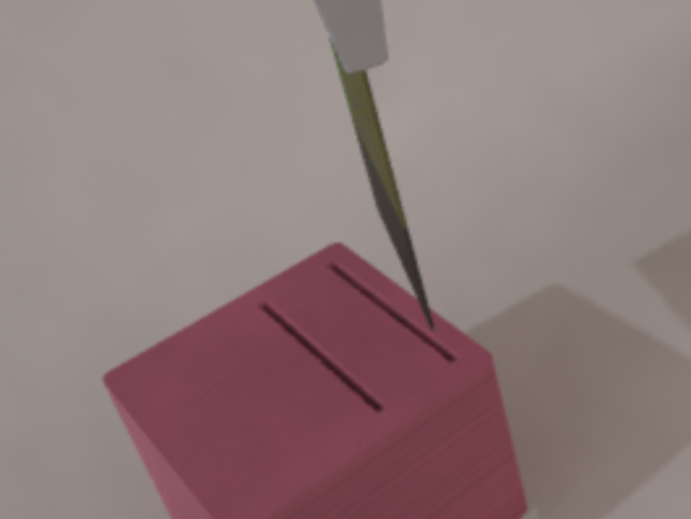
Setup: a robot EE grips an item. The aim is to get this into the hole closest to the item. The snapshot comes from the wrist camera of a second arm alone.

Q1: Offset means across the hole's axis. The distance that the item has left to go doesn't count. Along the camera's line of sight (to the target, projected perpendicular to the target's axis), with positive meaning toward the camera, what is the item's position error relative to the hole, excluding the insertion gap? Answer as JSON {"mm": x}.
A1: {"mm": -2.6}
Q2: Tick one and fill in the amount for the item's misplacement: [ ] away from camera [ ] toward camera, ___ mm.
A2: Away from camera, 2.6 mm
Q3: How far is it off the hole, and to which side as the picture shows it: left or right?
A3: 6.4 mm to the right
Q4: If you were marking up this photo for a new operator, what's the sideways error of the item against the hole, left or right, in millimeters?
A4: Right, 6.4 mm
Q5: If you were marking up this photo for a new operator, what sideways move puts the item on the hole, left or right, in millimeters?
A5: Left, 6.4 mm
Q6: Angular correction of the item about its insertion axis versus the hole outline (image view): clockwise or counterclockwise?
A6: counterclockwise
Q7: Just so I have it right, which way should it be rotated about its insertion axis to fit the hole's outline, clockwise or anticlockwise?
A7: Anticlockwise
